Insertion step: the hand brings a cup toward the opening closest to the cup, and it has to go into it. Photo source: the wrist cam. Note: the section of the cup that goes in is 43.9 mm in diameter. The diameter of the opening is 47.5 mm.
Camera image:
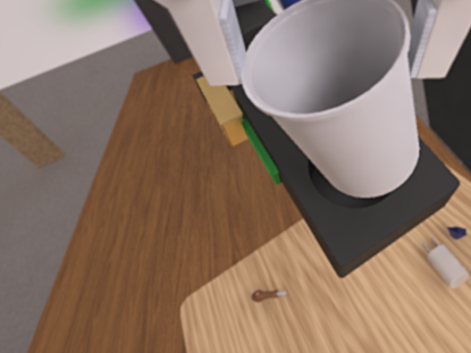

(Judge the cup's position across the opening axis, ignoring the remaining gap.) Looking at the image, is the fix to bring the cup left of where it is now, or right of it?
The fix is to bring it left.
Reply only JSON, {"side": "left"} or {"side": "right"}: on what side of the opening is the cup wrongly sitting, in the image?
{"side": "right"}
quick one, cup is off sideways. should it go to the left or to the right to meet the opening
to the left
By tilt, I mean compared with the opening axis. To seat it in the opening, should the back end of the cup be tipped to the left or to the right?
right
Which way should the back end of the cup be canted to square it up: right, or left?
It should be canted right.
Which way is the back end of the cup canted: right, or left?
It's canted left.
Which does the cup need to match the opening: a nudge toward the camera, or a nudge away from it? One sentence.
It needs a nudge away from the camera.
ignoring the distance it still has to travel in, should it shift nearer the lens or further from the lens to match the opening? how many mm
further from the lens, 5.8 mm
